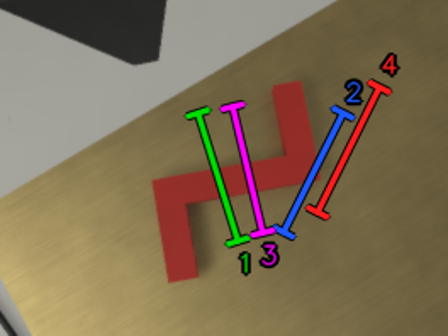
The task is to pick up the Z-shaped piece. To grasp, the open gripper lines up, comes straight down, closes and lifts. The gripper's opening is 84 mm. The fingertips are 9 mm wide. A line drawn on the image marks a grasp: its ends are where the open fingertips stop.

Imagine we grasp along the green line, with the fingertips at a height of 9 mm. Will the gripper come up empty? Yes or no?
No
